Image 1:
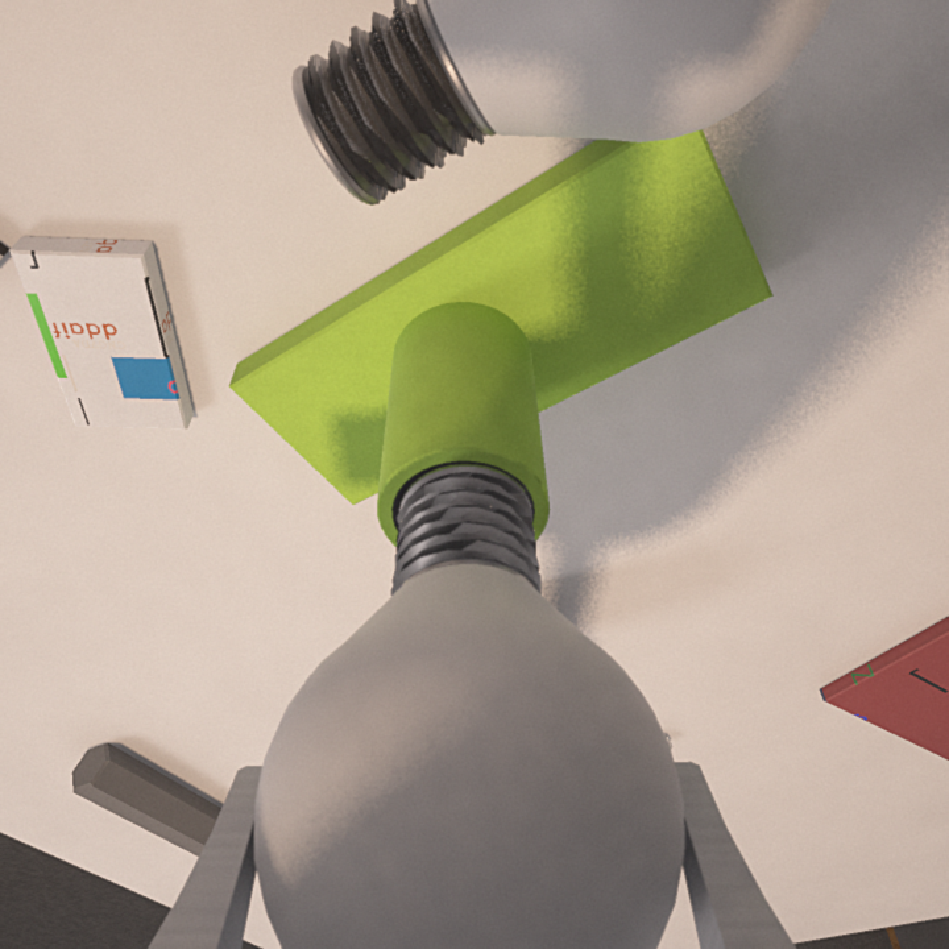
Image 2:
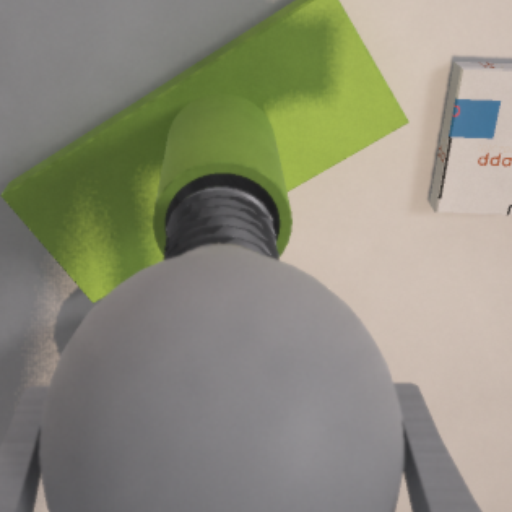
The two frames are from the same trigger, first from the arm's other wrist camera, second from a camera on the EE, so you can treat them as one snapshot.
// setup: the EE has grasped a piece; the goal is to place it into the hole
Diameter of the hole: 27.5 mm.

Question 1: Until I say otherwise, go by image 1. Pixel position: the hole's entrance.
x=463, y=514
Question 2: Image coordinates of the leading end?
x=465, y=512
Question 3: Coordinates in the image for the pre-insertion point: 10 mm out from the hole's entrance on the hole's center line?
x=463, y=553
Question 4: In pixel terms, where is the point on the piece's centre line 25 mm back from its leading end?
x=466, y=614
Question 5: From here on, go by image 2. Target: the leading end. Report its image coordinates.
x=220, y=231
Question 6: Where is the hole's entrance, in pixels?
x=222, y=225
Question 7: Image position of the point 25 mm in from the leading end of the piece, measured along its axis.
x=221, y=296
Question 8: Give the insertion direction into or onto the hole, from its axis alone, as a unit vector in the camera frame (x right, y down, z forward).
[0.00, -0.38, 0.93]
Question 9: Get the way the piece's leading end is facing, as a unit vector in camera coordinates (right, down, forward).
[0.00, -0.42, 0.91]
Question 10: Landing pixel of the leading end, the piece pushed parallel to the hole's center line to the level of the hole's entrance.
x=220, y=229
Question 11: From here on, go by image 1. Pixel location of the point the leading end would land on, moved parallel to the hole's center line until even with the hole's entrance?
x=465, y=510
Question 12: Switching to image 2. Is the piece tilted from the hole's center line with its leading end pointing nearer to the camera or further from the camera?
nearer
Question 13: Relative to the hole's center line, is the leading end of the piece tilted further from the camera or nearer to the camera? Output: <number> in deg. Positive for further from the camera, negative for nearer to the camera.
-3
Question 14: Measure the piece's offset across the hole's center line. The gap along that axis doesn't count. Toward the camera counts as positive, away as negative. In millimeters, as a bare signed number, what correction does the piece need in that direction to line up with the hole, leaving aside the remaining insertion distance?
1.1
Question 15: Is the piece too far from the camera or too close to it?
Too far from the camera, by 1.1 mm.
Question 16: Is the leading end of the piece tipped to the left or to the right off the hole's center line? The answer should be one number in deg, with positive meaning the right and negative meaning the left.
0
